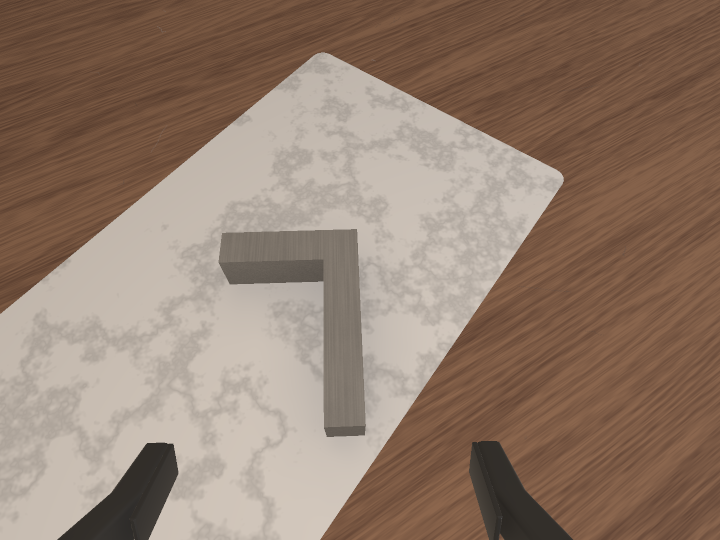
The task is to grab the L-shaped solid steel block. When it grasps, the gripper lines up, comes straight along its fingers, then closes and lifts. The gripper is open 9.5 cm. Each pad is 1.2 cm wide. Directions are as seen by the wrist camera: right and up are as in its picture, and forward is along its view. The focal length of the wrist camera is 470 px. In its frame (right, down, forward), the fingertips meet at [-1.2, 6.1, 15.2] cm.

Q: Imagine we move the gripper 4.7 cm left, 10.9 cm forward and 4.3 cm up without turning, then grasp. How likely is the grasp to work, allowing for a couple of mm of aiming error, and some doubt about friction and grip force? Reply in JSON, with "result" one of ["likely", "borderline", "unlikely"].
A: {"result": "unlikely"}

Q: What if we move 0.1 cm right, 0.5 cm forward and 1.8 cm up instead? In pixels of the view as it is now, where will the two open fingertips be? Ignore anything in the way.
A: [185, 397] and [469, 396]

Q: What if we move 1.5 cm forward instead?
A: [192, 441] and [460, 440]

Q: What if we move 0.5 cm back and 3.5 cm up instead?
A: [169, 351] and [474, 350]

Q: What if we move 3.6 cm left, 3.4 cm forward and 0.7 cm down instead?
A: [118, 441] and [358, 440]

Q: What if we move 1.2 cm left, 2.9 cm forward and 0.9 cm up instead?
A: [174, 404] and [420, 403]

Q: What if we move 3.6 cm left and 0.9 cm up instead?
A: [63, 429] and [358, 428]

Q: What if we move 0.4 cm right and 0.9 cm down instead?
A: [188, 486] and [481, 485]
